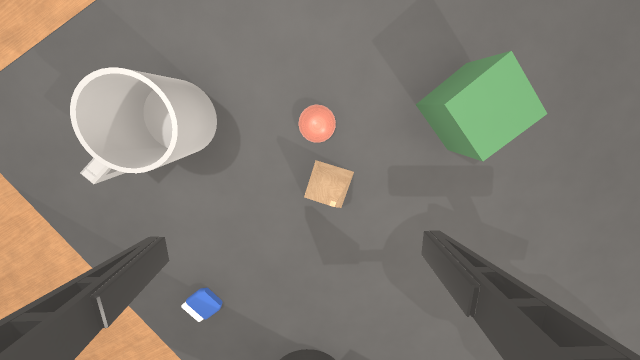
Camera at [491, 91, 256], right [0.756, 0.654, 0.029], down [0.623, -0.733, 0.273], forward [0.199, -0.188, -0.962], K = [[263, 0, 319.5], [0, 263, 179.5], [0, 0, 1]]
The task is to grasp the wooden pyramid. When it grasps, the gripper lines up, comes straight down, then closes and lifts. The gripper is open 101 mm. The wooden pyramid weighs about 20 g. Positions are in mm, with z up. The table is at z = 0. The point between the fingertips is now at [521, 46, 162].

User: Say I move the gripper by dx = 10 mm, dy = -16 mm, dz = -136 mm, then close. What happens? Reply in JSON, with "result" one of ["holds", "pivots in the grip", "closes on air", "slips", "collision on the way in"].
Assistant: {"result": "holds"}

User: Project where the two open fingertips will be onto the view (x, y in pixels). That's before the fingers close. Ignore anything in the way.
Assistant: [247, 188] and [357, 186]

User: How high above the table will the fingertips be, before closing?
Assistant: 26 mm
